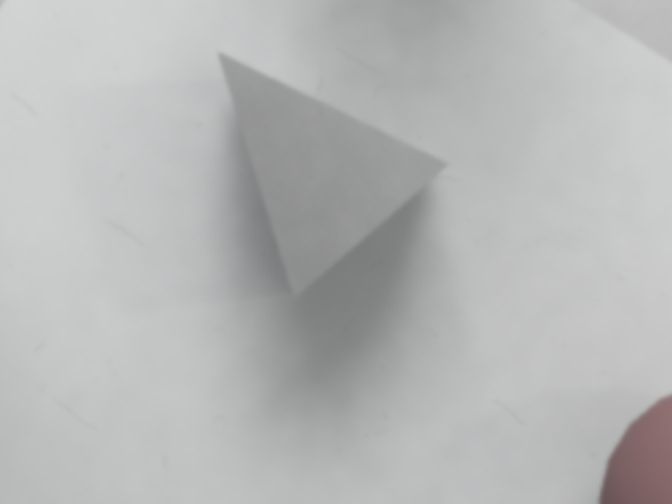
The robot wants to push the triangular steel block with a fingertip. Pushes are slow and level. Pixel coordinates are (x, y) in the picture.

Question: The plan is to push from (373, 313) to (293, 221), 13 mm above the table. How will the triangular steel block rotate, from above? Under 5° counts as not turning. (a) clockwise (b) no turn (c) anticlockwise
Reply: a
